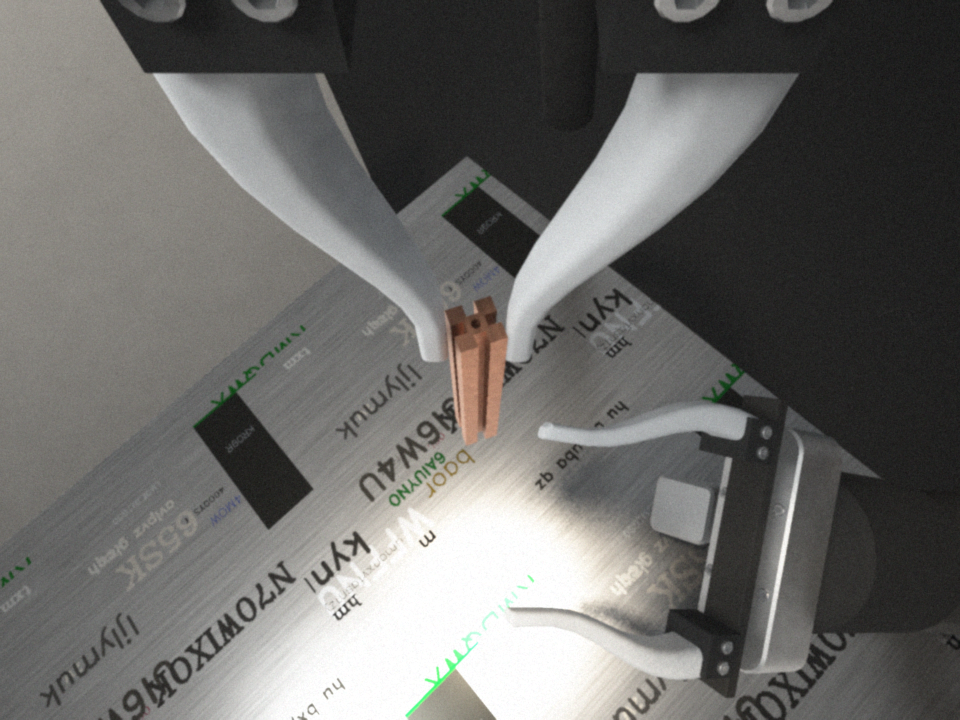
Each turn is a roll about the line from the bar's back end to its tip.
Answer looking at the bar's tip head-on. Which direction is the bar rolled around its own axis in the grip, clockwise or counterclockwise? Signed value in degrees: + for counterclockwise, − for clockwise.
-19.8
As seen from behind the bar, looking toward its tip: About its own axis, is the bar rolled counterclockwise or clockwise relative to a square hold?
Counterclockwise
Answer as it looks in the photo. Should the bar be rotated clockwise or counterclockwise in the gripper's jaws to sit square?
Clockwise
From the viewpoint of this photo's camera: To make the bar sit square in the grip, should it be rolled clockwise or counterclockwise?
Clockwise
